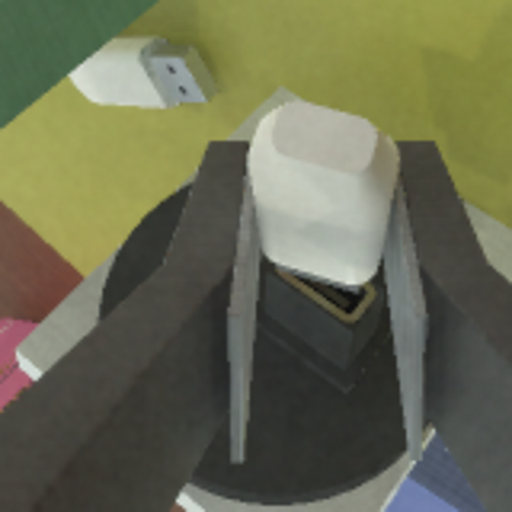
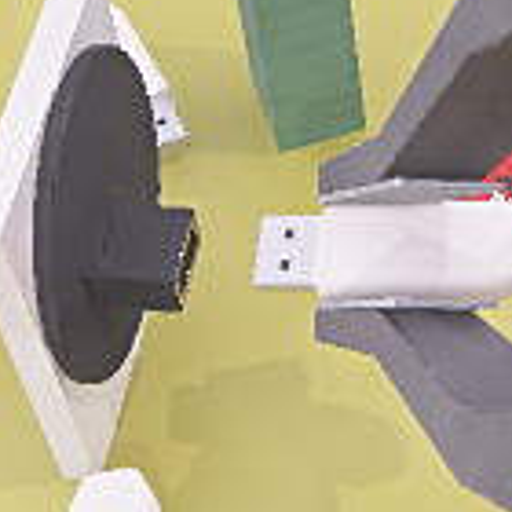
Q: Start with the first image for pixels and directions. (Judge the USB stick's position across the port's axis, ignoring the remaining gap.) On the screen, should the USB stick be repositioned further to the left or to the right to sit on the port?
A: It should be repositioned further to the right.
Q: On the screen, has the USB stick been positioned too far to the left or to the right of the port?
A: It has been positioned too far to the left.
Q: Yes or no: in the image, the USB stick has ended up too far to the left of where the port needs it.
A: Yes
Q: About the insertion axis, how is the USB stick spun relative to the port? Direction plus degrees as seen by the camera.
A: CCW 20°
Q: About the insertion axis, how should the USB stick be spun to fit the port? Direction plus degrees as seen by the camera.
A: CW 20°
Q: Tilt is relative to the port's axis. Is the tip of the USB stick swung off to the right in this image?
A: Yes.
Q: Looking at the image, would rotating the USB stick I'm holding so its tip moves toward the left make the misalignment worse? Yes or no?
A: No
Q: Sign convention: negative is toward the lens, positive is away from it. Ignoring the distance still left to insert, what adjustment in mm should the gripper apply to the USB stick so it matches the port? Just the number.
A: 6.0
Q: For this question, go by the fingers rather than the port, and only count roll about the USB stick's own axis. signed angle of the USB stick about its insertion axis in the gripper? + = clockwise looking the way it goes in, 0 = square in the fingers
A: +17°
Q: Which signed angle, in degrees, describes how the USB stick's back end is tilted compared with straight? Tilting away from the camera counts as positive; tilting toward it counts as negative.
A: -15°
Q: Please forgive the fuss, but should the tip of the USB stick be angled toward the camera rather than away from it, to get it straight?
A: Yes
